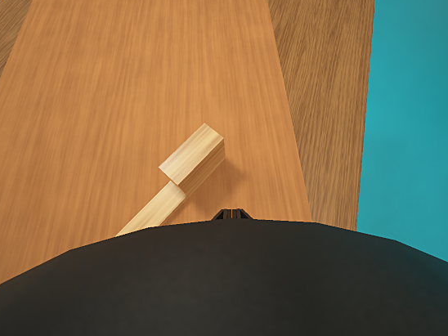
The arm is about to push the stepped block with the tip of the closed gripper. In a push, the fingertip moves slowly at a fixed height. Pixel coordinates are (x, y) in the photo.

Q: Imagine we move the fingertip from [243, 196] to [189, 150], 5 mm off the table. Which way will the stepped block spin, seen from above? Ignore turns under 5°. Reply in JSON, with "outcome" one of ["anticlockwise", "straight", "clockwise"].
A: {"outcome": "anticlockwise"}
